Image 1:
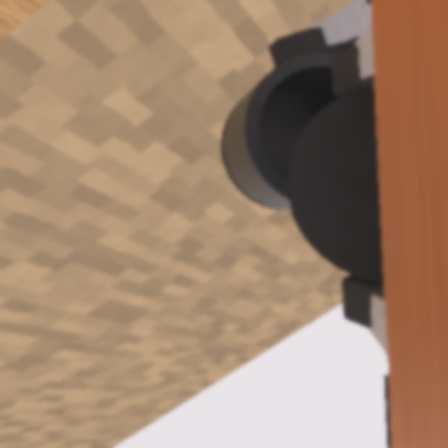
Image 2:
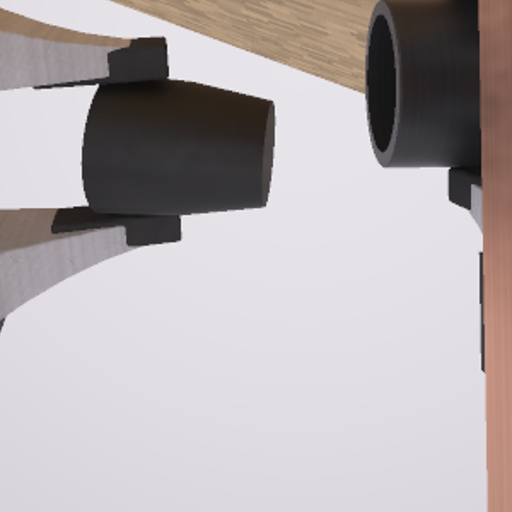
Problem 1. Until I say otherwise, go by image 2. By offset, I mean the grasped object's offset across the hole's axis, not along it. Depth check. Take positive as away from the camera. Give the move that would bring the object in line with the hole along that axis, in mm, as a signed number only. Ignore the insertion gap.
-5.4
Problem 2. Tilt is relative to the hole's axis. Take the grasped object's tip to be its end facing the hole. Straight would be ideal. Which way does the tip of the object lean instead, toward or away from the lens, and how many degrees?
Toward the lens, 8°
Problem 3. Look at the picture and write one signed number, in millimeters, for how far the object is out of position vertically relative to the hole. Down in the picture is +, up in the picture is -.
+14.6 mm
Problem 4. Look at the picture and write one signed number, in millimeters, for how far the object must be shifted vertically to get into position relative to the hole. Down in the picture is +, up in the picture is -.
-14.6 mm
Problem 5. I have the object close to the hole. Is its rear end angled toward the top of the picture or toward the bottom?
Top
